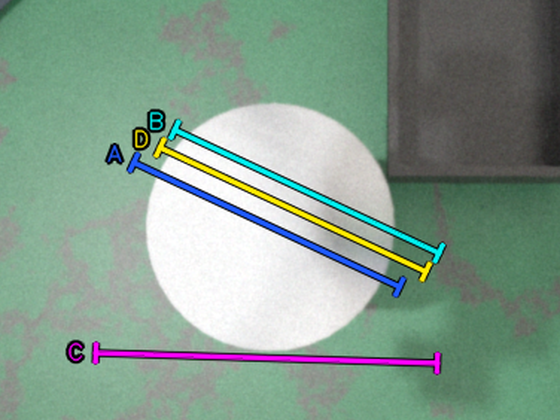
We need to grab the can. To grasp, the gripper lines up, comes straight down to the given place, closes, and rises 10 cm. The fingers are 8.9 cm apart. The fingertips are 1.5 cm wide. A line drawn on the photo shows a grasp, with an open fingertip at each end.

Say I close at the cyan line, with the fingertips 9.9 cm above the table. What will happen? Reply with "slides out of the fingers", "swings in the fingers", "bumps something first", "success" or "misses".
success
